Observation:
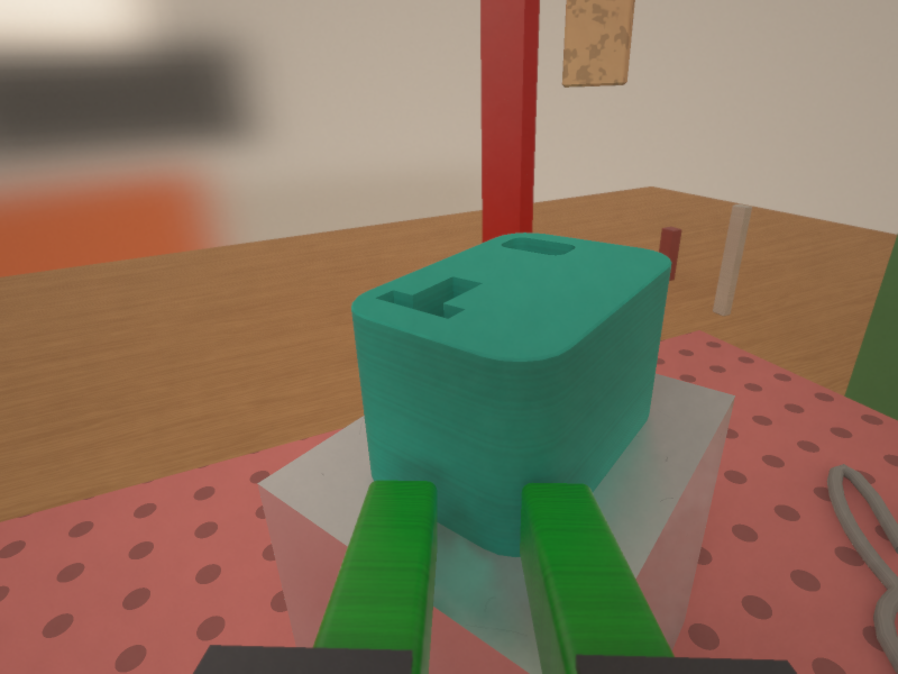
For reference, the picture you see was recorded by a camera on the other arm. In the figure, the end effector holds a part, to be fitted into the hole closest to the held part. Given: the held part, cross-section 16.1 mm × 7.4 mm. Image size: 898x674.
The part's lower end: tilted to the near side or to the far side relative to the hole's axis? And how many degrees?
0 degrees
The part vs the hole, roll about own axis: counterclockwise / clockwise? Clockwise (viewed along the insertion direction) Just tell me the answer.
counterclockwise
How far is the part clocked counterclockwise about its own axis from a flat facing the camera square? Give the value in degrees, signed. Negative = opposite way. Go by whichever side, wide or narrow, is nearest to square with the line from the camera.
-13
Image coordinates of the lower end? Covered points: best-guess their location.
(594, 86)
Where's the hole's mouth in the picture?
(537, 245)
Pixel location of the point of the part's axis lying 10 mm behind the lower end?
(597, 43)
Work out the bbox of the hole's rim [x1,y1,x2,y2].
[496, 236, 579, 256]
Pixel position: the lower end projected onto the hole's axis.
(543, 88)
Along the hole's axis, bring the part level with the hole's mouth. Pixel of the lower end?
(582, 244)
